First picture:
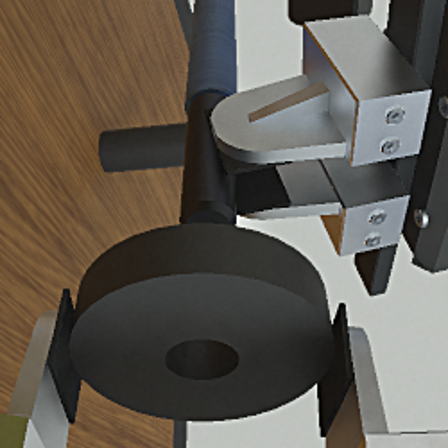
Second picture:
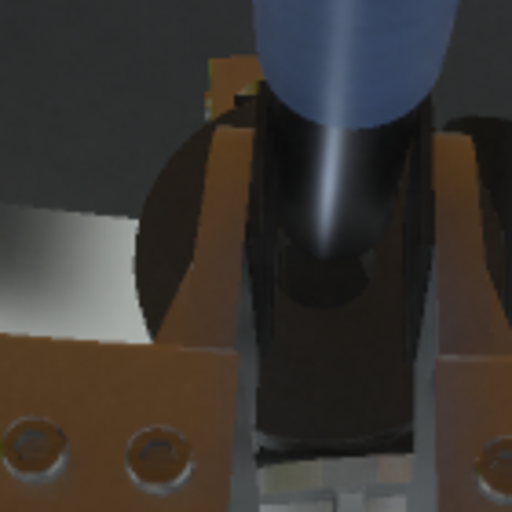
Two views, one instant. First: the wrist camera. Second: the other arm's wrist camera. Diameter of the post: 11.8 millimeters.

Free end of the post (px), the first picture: [207, 225]
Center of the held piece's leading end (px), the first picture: [201, 311]
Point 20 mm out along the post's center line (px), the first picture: [205, 304]
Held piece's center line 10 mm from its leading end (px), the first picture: [202, 358]
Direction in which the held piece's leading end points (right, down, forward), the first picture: [0.00, -0.66, 0.75]
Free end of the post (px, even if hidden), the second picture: [334, 208]
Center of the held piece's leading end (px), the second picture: [322, 258]
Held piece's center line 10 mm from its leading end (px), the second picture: [317, 281]
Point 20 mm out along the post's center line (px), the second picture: [330, 258]
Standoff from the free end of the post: 22.2 mm
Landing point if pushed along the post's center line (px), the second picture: [325, 203]
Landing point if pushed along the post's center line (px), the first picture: [205, 222]

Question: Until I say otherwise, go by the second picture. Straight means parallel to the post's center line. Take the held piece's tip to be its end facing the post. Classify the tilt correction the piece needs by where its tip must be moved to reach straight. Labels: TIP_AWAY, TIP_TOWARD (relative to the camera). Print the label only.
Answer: TIP_TOWARD

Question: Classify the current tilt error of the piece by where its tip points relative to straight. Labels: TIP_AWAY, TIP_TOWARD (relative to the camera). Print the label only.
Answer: TIP_AWAY

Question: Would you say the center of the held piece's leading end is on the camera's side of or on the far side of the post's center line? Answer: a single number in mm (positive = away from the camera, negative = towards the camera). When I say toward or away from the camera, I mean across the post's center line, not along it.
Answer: +0.5

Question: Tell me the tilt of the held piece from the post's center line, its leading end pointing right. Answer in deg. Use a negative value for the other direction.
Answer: +2

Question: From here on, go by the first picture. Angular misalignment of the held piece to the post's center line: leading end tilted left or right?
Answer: Left

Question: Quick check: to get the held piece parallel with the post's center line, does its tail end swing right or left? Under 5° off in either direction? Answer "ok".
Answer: ok

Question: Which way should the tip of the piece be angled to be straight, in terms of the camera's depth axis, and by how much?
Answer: Toward the camera, 2°
